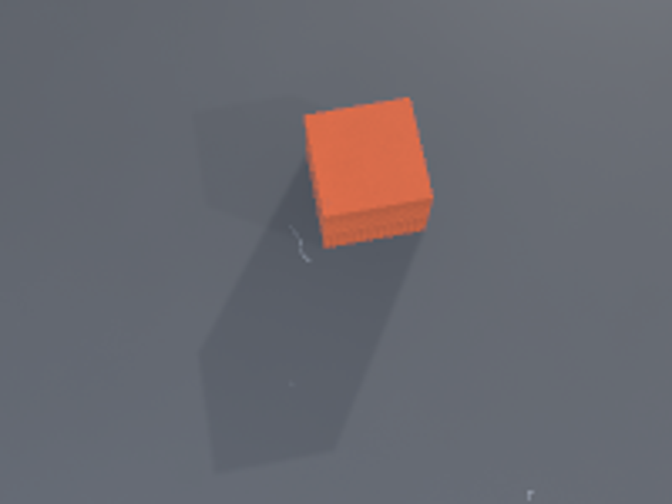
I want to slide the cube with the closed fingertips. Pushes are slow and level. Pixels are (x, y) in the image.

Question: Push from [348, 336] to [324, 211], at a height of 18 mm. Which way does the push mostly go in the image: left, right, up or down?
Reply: up

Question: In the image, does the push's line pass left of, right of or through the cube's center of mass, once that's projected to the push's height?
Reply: Left of it

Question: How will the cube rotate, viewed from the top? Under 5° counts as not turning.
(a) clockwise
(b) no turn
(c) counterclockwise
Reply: a
